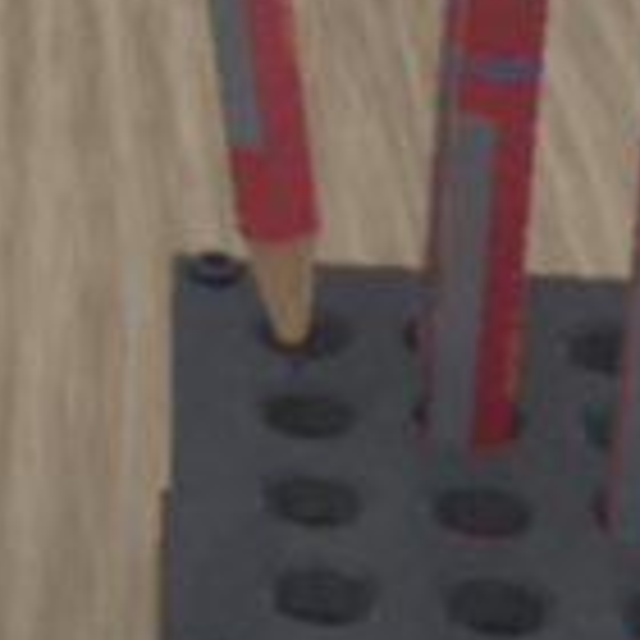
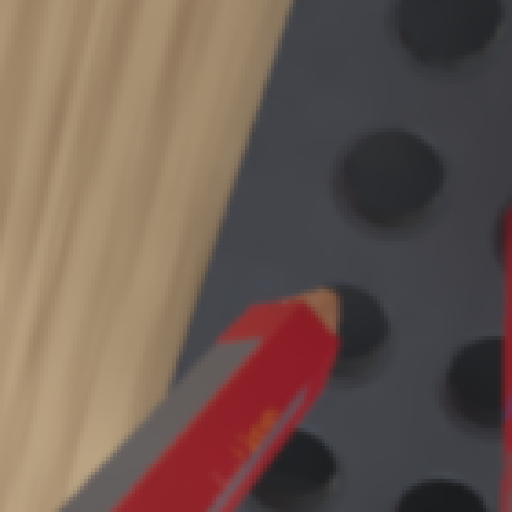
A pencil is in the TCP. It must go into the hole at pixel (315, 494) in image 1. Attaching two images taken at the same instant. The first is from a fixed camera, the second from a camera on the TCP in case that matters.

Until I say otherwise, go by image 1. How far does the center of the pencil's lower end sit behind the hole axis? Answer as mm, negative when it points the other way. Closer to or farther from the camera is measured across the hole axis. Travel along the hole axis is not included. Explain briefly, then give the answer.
Image 1: leading end at (296, 370), hole at (315, 494)
Image 2: leading end at (335, 290), hole at (338, 334)
Let g be the gap along the axis, d the offset away from image 1's camera, and s the offset to the right in image 1
s ≈ -3.0 mm
In image 1 it looks 13.9 mm out along the axis: 0.85 g + 0.53 d = 13.9
In image 2 it looks -4.4 mm out along the axis: 0.37 g - 0.91 d + 0.16 s = -4.4
Solving: g = 10.9 mm, d = 8.7 mm
Answer: 8.7

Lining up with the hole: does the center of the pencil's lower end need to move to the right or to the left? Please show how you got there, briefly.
Leading end at (296, 370), hole at (315, 494)
Gap along the axis ≈ 10.9 mm
Pushed straight in, it lands at (291, 452)
Its miss has a component of 26.0 px to the left
Scale that way ≈ 8.72 px/mm
Offset = 26.0 / 8.72 = 3.0 mm
Answer: Right

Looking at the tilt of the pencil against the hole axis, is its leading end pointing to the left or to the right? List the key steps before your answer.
Leading end at (296, 370)
30 mm back along its center line: (267, 140)
If it were straight, that would be at (311, 138)
The difference has a component of 44.3 px to the left
At about 8.94 px/mm, that's 44.3 / 8.94 = 5.0 mm
Its tail end leans asin(5.0 / 30) = 10° that way, so its leading end points to the right
Answer: Right
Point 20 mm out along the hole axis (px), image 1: (325, 341)
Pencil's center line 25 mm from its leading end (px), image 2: (272, 365)
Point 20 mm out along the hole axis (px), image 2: (323, 403)
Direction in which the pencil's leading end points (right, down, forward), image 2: [0.26, -0.34, 0.91]
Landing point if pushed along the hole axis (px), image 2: (343, 257)
